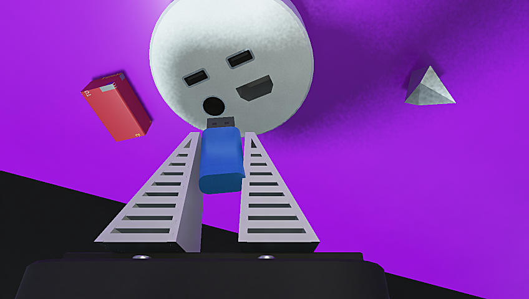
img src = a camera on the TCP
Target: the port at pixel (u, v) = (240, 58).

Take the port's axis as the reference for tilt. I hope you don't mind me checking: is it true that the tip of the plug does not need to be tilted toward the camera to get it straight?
No
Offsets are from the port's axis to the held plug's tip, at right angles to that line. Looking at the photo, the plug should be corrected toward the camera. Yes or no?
Yes
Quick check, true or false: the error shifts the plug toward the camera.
False
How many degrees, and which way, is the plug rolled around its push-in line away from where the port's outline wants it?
24.0° clockwise.
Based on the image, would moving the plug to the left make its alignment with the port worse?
Yes
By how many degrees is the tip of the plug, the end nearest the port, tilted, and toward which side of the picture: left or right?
6.5° to the left
